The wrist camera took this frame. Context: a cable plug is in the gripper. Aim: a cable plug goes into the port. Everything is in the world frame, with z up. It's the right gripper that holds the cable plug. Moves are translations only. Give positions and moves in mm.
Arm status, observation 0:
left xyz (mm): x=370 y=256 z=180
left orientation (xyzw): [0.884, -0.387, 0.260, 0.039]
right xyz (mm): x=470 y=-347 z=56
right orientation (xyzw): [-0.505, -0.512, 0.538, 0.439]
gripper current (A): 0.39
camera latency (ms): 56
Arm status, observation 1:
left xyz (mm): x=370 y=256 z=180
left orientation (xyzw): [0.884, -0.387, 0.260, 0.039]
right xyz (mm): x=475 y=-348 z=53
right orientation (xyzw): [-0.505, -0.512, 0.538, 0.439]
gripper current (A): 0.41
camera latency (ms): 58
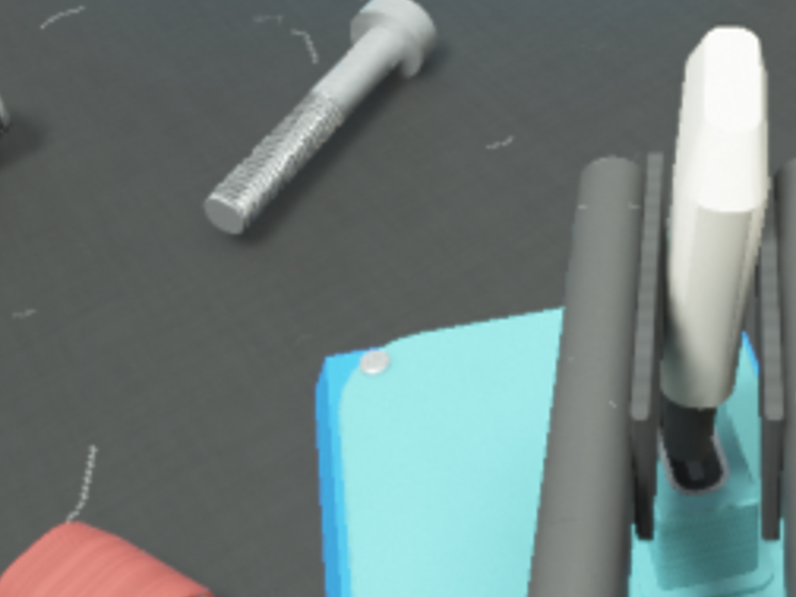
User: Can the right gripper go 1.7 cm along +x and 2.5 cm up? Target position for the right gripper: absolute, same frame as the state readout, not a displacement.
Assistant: x=492 y=-348 z=78

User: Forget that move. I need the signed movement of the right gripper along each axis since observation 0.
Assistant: x=5 y=-1 z=-3
